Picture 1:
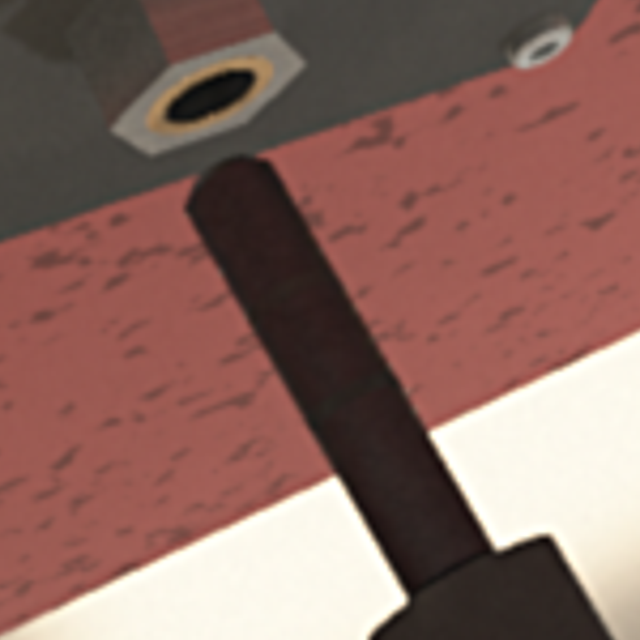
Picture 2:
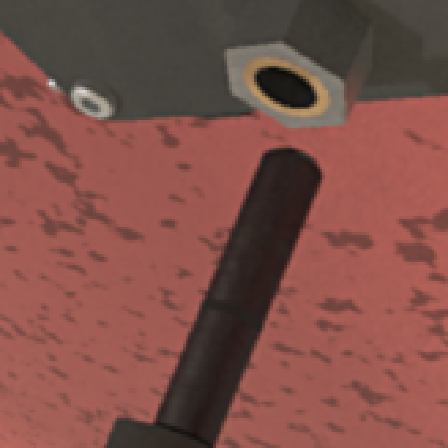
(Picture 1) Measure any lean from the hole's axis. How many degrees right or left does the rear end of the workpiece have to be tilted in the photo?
3° left.
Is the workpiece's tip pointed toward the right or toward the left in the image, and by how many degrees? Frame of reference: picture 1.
Toward the left, 3°
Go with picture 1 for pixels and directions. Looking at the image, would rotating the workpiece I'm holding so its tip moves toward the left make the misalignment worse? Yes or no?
Yes
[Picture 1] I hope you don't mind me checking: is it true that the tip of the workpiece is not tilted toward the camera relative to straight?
Yes
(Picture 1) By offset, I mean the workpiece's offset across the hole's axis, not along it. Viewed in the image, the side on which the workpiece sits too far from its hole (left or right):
Left
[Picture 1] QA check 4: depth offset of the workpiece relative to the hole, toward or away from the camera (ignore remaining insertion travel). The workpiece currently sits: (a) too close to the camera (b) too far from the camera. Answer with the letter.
a
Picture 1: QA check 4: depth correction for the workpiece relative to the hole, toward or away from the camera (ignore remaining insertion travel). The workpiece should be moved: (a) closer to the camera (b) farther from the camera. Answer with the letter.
b
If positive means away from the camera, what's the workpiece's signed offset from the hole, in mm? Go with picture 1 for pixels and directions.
-3.4 mm
